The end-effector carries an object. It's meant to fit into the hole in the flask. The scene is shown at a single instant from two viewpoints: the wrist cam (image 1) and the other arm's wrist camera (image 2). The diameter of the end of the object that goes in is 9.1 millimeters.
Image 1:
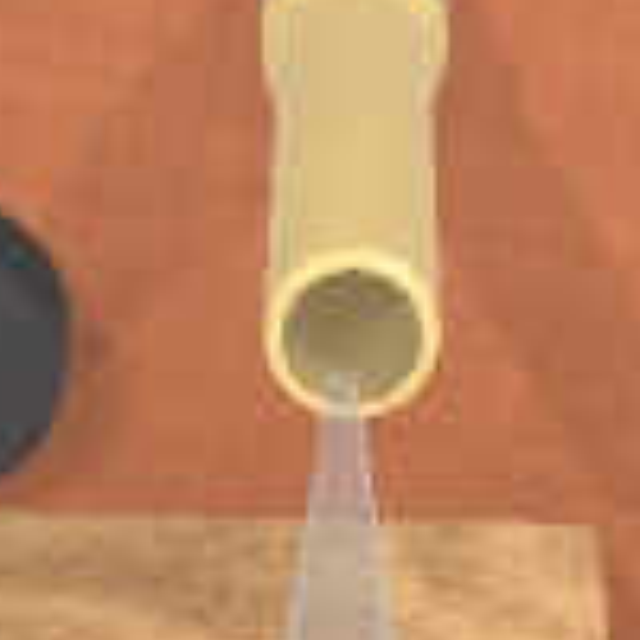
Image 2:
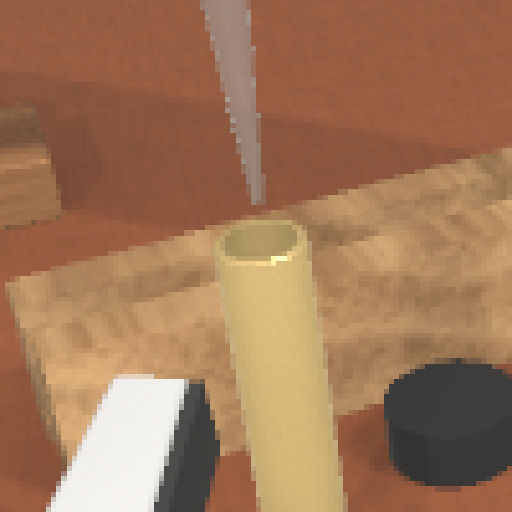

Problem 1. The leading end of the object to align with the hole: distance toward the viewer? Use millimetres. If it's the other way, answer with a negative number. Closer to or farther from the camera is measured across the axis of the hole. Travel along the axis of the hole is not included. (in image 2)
0.5
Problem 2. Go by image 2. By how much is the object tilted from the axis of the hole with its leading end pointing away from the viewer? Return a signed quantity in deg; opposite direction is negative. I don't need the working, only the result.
0.0
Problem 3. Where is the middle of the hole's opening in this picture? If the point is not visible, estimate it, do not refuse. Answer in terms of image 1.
[352, 338]
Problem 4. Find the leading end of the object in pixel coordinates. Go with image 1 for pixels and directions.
[343, 379]
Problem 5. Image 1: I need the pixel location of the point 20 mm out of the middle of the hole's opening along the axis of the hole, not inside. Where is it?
[351, 467]
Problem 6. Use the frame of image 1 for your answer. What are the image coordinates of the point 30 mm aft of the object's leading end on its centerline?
[340, 587]
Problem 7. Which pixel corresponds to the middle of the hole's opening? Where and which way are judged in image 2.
[260, 240]
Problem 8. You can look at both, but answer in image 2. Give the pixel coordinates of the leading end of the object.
[257, 200]
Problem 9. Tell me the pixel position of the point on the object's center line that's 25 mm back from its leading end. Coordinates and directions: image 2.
[230, 32]
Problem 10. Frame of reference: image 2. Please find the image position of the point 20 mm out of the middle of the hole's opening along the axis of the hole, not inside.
[239, 111]
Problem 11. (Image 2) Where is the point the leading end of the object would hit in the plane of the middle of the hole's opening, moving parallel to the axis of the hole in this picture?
[263, 238]
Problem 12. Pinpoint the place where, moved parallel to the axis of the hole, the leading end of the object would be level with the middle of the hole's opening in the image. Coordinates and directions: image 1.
[343, 342]
